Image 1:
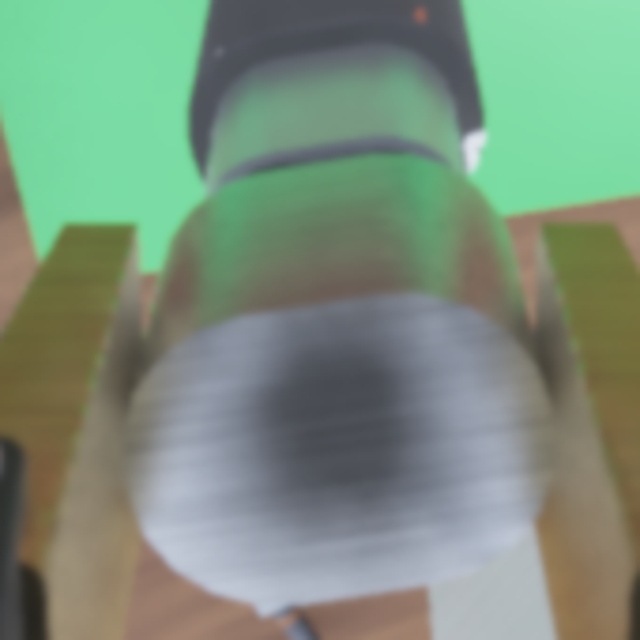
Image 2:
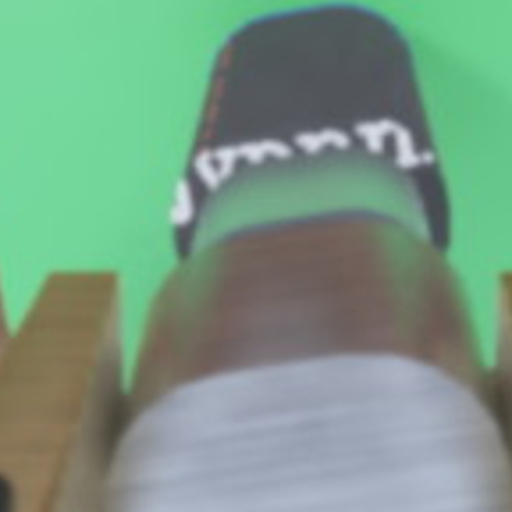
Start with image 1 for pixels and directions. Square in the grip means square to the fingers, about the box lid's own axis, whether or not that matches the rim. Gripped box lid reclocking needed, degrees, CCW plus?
-10°
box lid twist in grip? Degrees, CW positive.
-10°
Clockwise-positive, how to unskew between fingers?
+10°
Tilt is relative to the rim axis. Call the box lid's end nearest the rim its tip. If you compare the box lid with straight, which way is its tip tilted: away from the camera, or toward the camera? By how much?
Away from the camera, 4 degrees
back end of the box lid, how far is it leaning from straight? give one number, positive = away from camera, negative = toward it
-4°
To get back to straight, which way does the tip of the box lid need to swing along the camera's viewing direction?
Toward the camera
